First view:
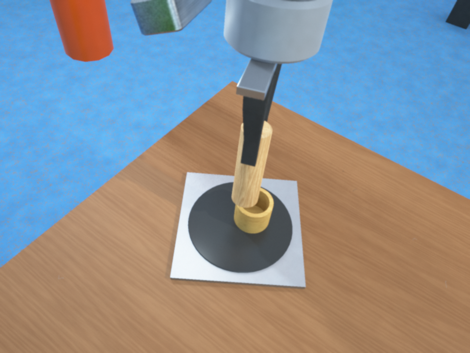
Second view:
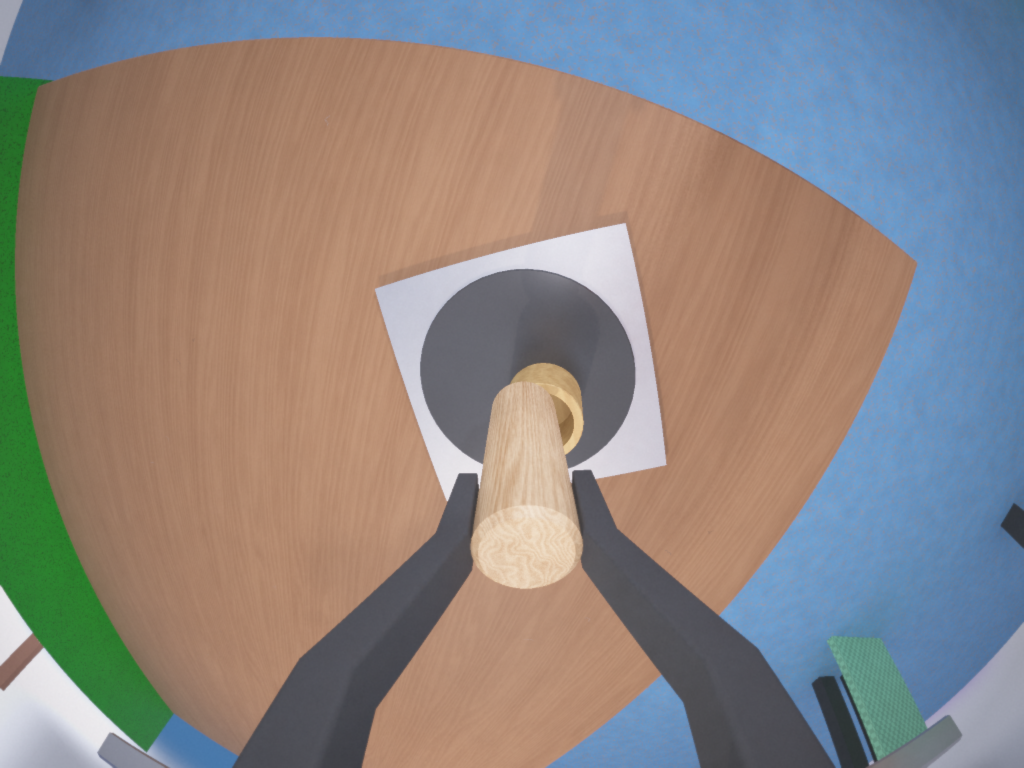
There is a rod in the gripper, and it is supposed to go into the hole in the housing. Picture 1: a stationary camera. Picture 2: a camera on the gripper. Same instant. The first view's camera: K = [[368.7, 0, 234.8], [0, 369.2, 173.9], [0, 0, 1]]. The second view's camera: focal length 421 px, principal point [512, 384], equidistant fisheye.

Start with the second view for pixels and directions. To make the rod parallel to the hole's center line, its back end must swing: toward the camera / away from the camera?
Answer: away

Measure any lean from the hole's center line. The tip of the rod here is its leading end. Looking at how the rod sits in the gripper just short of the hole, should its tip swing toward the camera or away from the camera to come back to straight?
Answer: Its tip should swing 2° toward the camera.

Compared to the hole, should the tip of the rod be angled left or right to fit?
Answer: Right.

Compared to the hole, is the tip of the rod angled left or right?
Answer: Left.

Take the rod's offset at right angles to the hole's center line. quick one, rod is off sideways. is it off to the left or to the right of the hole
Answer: to the left

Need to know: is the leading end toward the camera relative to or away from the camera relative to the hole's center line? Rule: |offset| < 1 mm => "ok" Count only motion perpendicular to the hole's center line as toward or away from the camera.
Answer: toward

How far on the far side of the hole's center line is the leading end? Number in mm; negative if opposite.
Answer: -9.1
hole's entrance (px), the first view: [254, 201]
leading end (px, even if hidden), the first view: [244, 198]
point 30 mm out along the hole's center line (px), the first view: [258, 184]
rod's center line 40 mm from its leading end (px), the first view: [249, 171]
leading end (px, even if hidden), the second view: [523, 409]
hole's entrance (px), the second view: [540, 424]
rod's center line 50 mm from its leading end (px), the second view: [524, 466]
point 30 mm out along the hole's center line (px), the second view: [535, 454]
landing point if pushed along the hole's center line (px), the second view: [525, 402]
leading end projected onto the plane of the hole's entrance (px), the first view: [243, 203]

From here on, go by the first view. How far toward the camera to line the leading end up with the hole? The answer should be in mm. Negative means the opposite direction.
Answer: -5.8

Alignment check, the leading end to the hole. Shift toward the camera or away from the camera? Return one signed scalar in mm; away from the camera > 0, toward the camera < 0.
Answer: 5.8
